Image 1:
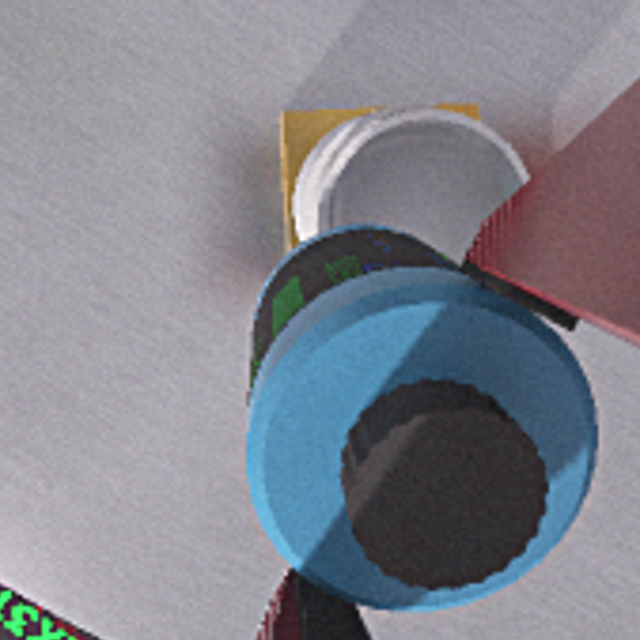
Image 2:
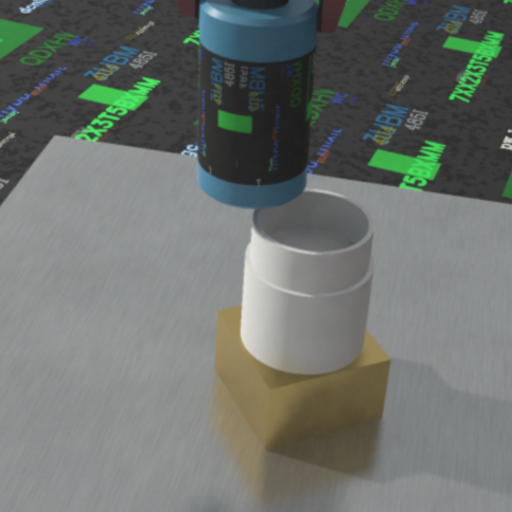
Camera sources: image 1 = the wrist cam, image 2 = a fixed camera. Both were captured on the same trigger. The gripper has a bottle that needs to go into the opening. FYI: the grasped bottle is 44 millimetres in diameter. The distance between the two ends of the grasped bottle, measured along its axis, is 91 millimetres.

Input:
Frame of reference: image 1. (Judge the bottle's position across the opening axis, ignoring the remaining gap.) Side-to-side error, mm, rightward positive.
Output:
-16.6 mm
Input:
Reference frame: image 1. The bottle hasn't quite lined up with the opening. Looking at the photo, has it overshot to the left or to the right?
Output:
It has overshot to the left.
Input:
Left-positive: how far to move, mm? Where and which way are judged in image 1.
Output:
-16.6 mm
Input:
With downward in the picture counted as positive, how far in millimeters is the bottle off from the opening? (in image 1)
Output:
+21.0 mm
